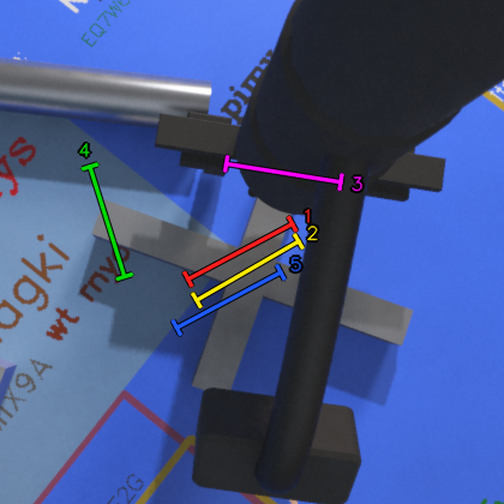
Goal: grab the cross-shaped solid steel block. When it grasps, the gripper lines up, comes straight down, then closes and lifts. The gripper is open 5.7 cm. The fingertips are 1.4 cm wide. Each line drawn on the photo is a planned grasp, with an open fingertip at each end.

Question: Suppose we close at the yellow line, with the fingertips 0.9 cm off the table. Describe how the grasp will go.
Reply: It's held firmly, and lifts cleanly.
